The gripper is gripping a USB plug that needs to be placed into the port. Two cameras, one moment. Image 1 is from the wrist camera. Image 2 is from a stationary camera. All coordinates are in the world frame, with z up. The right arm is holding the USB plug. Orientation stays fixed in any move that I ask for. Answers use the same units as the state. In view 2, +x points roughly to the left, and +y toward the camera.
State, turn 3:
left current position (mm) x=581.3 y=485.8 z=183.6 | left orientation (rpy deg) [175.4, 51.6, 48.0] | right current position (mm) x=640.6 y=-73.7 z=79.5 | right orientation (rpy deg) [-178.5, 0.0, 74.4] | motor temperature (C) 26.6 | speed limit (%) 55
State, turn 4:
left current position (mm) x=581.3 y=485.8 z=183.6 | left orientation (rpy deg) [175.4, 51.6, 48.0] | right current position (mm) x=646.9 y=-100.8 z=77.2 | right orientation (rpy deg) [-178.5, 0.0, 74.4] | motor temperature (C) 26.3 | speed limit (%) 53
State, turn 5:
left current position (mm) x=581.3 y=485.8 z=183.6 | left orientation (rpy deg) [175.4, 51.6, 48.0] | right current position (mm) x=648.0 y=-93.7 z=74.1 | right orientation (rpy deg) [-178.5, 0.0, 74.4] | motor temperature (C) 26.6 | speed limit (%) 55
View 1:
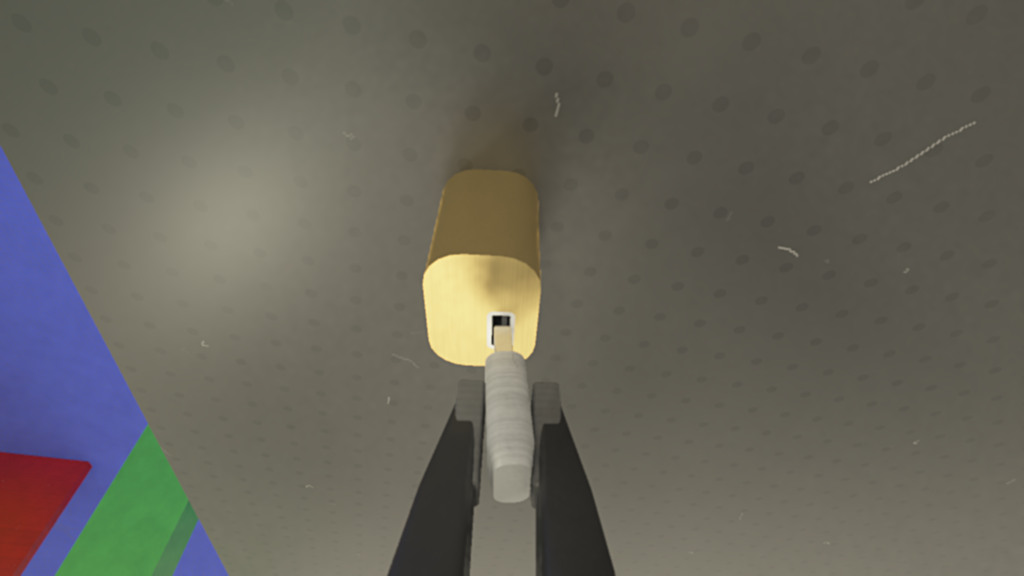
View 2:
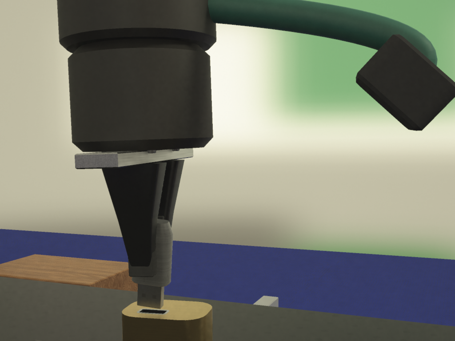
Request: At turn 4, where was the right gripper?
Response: x=646.9 y=-100.8 z=77.2
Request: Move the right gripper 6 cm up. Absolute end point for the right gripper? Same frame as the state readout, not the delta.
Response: x=648.0 y=-93.7 z=134.1
